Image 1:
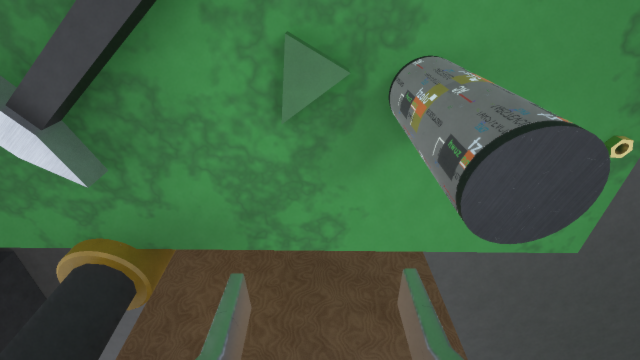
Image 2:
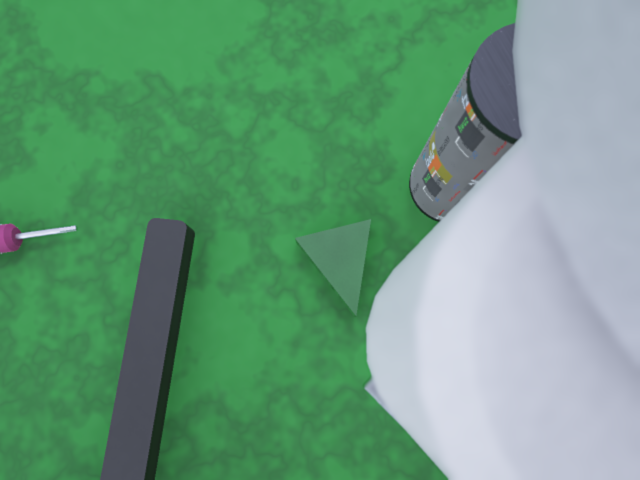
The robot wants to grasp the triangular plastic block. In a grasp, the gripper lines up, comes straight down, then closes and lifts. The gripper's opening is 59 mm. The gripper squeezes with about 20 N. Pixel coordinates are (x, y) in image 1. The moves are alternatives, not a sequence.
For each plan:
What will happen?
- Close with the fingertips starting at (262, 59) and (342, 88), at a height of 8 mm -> It's held firmly, and lifts cleanly.
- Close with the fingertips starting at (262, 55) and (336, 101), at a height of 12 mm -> It's held firmly, and lifts cleanly.
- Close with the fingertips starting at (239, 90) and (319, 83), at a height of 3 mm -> A finger hits the triangular plastic block on the way in.
